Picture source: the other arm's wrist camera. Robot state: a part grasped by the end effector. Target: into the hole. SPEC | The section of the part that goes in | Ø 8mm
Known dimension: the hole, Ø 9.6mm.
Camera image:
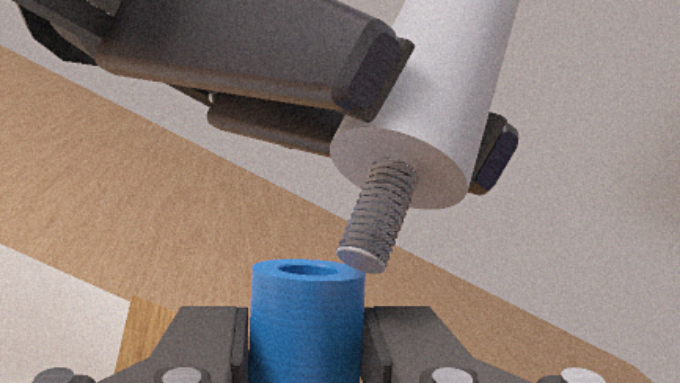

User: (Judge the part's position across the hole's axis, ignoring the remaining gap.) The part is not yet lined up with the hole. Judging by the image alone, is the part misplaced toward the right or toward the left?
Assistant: Toward the right

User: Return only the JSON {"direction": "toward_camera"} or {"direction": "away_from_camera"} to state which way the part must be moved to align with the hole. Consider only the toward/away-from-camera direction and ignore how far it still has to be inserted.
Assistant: {"direction": "away_from_camera"}

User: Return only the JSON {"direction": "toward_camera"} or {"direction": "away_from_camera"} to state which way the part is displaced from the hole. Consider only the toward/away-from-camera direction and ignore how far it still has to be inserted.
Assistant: {"direction": "toward_camera"}

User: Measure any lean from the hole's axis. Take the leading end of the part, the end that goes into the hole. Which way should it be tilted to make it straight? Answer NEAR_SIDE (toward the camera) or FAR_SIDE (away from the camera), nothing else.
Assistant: FAR_SIDE

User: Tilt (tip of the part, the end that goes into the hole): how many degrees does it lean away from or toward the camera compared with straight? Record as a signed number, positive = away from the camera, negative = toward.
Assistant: -30.1°

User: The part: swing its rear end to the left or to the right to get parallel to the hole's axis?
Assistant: Left

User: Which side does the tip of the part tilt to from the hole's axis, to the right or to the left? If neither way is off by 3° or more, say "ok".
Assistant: Left
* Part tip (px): [359, 262]
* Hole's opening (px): [308, 269]
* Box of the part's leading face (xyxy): [335, 249, 384, 274]
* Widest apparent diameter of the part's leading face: 52 px
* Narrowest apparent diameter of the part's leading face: 18 px
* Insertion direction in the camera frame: [-0.04, 1.00, 0.05]
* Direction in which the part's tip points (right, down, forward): [-0.41, 0.82, -0.39]
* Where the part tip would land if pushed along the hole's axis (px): [358, 279]
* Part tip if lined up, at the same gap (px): [309, 253]
